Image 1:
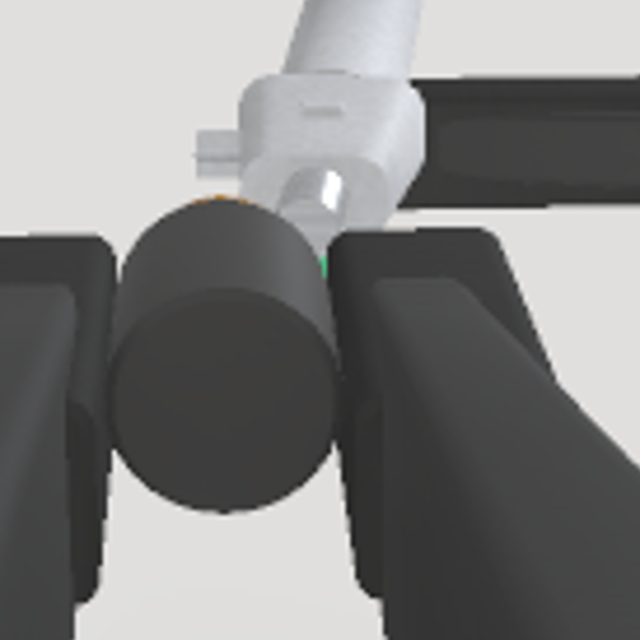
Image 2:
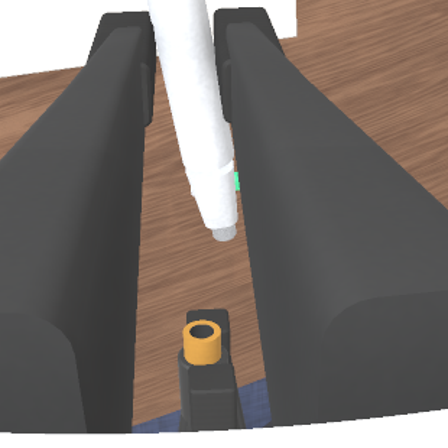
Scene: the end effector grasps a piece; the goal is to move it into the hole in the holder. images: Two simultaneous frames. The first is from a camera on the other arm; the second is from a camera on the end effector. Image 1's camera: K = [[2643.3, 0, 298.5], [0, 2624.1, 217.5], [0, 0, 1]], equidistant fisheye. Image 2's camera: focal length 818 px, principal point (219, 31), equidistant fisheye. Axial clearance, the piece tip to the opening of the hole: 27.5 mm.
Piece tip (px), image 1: (306, 230)
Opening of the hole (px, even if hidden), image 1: (221, 266)
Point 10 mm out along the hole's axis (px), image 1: (220, 221)
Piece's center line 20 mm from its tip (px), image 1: (334, 121)
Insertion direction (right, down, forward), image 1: [0.03, 0.25, -0.97]
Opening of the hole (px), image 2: (201, 331)
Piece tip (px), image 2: (224, 234)
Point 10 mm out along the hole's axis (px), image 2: (200, 293)
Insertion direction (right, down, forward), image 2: [0.02, 0.96, 0.28]
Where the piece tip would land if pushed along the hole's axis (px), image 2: (227, 345)
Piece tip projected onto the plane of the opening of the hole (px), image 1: (324, 355)
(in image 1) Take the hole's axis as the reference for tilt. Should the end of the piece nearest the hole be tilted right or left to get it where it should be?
right
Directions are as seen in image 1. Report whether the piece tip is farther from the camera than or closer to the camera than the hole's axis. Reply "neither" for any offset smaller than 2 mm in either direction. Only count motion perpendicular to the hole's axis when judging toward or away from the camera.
Farther
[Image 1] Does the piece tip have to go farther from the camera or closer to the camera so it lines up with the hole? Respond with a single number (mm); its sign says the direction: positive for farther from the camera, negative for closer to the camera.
-6
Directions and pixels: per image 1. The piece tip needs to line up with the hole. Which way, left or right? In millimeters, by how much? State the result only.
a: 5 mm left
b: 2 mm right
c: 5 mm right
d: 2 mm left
a
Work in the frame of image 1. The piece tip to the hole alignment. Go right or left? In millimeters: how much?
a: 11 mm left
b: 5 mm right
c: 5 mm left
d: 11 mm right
c
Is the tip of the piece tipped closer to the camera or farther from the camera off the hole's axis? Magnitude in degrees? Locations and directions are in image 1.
8° farther
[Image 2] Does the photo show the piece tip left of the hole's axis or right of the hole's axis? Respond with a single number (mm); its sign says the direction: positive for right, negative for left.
+5
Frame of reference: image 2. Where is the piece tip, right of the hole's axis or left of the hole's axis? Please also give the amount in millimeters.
5 mm right
